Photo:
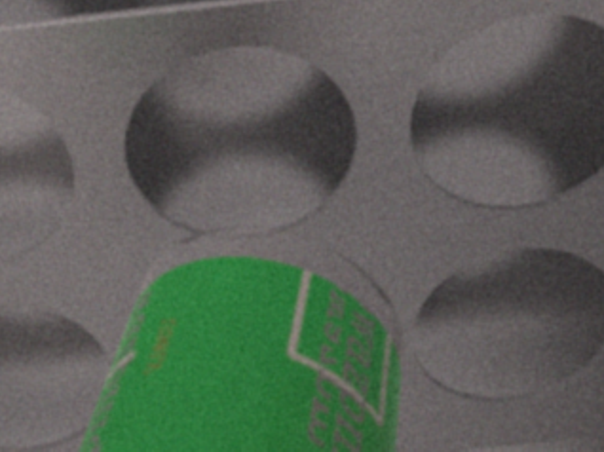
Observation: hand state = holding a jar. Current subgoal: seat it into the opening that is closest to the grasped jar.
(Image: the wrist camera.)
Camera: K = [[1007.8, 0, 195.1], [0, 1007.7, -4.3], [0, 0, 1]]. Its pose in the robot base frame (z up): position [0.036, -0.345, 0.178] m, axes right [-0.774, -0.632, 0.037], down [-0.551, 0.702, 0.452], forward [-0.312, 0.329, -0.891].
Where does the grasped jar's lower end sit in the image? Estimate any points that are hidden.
(270, 317)

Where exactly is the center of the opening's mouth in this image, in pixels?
(241, 148)

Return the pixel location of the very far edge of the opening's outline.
(253, 238)

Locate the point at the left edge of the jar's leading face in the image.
(158, 307)

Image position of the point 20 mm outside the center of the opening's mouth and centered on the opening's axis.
(250, 216)

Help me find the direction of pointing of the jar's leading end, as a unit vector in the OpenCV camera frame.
[0.24, -0.50, 0.84]

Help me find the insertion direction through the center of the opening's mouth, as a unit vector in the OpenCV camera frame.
[-0.04, -0.45, 0.89]

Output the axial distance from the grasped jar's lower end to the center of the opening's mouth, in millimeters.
43.3 mm

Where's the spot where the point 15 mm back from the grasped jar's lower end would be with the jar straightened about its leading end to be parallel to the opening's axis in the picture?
(282, 398)

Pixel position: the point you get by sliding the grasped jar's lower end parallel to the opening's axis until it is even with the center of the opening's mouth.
(247, 148)

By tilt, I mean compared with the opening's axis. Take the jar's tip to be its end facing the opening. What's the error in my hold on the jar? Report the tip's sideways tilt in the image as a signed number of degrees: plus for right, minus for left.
16°

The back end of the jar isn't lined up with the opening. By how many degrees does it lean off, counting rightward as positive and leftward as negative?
-16°

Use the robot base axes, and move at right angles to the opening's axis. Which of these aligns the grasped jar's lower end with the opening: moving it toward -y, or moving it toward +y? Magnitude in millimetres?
+y, 0.6 mm

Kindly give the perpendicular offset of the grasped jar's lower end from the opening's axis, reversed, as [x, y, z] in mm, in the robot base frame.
[1.0, 0.6, 0.0]

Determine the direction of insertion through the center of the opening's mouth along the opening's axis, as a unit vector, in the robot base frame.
[0.00, 0.00, -1.00]

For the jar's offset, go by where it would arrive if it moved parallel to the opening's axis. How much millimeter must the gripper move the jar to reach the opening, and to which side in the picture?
1.1 mm to the left

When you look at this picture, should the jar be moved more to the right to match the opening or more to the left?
left
